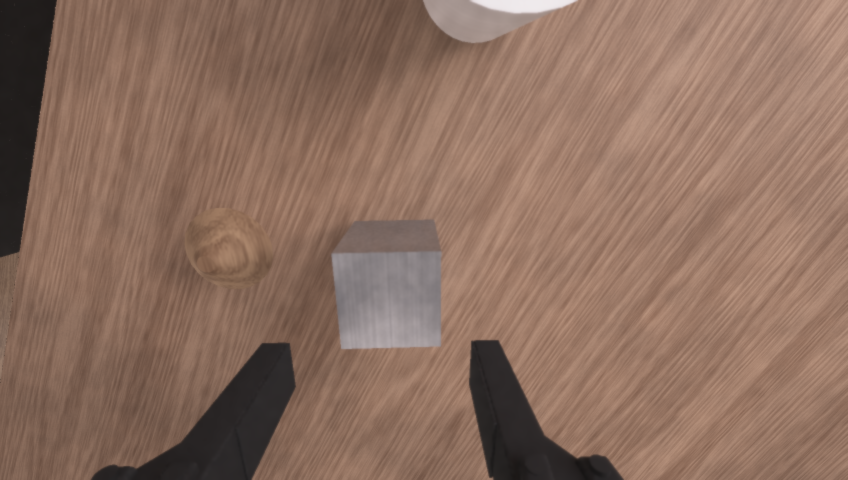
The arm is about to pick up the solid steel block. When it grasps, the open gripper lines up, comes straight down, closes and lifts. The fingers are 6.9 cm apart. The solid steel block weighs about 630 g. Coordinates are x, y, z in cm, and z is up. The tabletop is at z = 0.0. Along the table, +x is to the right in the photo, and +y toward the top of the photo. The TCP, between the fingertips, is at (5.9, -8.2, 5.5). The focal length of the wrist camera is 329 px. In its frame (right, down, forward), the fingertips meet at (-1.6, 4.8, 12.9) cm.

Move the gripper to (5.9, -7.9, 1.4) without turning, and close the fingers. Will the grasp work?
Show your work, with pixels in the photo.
Open fingertips: (321, 306) and (458, 305)
Their height above the table: 1.4 cm
Way in: clear.
The fingers overlap it by 3.4 cm from their tips.
Width at the pads: 4.0 cm
Once gripped, the pads press on it head-on.
Weight: about 630 g
Center of mass: (393, 276), 1.8 cm horizontally from the middle of where it's gripped
The pads can hold that.
Answer: Yes.
